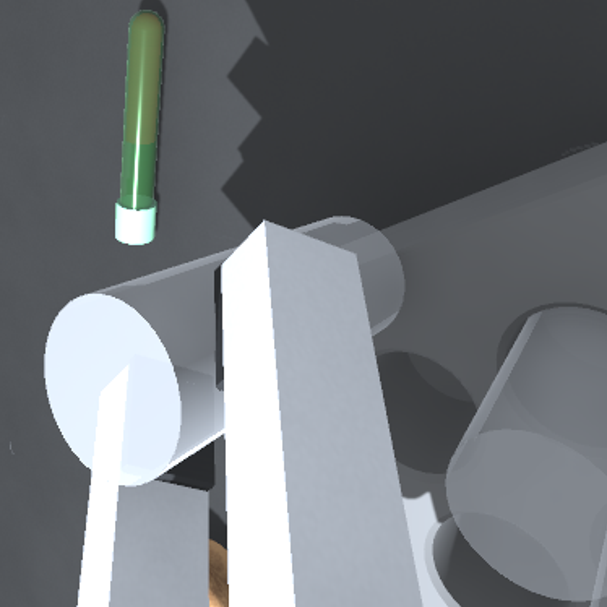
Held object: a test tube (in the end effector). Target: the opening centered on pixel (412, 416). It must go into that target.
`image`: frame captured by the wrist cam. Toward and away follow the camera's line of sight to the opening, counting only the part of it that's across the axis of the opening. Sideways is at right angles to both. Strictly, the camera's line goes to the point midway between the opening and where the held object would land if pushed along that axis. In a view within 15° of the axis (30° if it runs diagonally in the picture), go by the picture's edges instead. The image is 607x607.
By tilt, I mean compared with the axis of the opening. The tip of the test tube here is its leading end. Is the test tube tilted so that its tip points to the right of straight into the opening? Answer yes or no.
yes
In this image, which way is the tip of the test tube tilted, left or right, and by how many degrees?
Right, 7 degrees
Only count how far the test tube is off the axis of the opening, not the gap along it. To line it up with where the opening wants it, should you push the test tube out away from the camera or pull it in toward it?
Push out
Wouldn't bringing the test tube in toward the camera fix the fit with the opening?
No
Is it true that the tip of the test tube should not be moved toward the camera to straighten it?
No
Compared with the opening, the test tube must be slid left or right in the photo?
Right
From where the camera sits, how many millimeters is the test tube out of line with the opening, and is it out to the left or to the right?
23.8 mm, to the left
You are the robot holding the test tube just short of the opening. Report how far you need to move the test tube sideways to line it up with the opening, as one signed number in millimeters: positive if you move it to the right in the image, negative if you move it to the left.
+23.8 mm
